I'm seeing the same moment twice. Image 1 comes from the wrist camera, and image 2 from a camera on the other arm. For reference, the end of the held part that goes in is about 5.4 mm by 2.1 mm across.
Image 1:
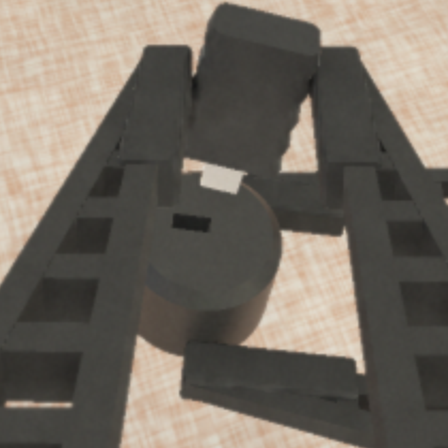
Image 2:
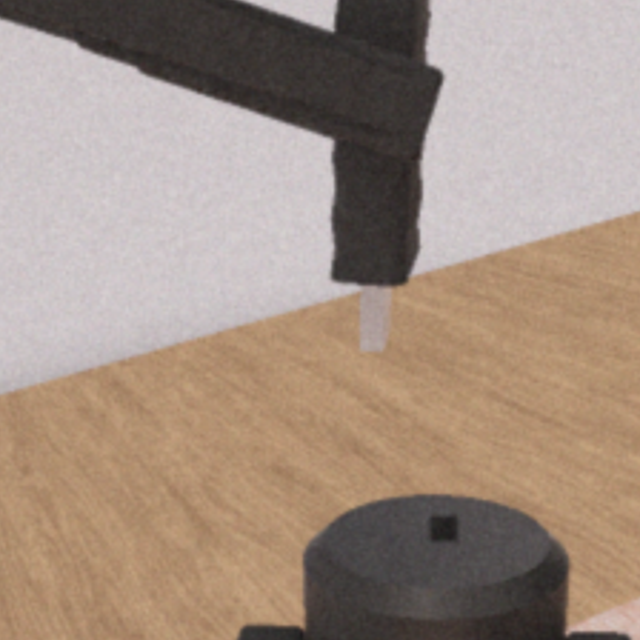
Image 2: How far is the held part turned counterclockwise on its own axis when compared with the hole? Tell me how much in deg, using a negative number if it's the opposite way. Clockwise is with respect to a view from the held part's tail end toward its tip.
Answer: -5
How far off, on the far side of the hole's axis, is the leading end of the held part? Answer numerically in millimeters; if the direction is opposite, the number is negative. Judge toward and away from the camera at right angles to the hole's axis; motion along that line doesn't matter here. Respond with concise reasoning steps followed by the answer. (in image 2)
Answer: Image 2: tip at (374, 342), hole at (444, 528)
Image 1: tip at (218, 184), hole at (191, 222)
Let g be the gap along the axis, d the offset away from image 2's camera, and s the offset to the right in image 2
s ≈ -6.8 mm
In image 2 it looks 16.8 mm out along the axis: 0.91 g + 0.41 d + 0.01 s = 16.8
In image 1 it looks 2.7 mm across the axis (right is positive): -0.99 d - 0.12 s = 2.7
Solving: g = 19.4 mm, d = -1.9 mm
So: -1.9
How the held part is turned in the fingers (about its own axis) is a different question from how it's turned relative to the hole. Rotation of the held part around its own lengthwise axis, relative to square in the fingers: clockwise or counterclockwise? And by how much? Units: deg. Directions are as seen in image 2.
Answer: 6° clockwise
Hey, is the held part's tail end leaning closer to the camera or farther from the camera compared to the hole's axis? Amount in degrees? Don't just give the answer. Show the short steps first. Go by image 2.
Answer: If it were straight, the held part would be seen about 74° from end-on
It's seen about 71° from end-on
Its tail end leans 74 - 71 = 3° closer to the camera, so its tip points farther from the camera
So: 3° closer
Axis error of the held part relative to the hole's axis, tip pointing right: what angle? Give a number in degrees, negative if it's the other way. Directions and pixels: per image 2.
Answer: -2
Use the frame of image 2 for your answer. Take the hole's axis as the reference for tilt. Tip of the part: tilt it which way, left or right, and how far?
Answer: 2° to the right
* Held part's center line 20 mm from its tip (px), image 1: (249, 87)
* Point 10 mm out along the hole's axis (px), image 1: (199, 184)
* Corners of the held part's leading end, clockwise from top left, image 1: (201, 174), (238, 182), (236, 194), (199, 185)
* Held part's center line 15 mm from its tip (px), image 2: (379, 178)
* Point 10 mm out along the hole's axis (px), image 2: (446, 432)
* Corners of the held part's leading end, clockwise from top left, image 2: (367, 332), (389, 333), (382, 352), (359, 351)
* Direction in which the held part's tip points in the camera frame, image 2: [-0.04, 0.91, 0.41]
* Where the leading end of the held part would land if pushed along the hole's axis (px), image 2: (374, 535)
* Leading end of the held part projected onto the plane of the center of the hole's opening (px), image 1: (201, 261)
